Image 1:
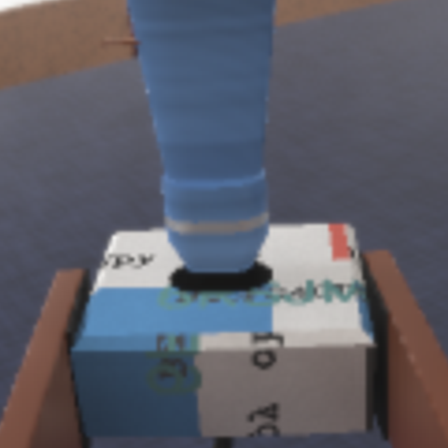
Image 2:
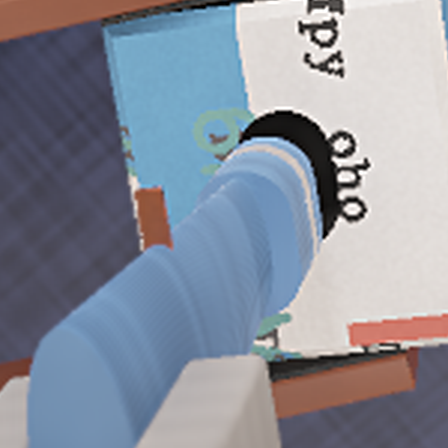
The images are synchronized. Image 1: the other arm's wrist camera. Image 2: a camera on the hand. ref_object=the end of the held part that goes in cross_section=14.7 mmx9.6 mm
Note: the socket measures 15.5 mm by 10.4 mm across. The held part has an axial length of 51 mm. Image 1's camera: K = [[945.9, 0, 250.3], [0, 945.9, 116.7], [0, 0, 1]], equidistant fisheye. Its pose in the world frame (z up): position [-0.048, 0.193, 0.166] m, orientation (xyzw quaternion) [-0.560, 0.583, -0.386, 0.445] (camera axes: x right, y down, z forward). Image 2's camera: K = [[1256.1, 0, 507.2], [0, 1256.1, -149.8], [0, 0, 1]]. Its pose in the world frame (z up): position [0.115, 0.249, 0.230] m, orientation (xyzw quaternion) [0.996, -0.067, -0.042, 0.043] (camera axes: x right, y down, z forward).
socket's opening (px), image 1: [220, 276]
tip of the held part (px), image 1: [219, 262]
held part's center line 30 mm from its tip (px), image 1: [205, 64]
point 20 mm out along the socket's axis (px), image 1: [211, 148]
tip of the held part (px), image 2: [283, 188]
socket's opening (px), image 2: [288, 180]
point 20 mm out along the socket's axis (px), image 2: [235, 264]
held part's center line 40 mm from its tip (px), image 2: [150, 400]
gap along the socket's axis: 2 mm
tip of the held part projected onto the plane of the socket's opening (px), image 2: [288, 180]
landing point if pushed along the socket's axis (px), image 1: [220, 276]
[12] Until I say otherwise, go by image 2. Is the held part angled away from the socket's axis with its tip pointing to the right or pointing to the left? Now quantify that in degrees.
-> 0°
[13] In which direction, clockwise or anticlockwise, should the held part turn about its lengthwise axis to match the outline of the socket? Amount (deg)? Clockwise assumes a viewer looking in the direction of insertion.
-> 0°
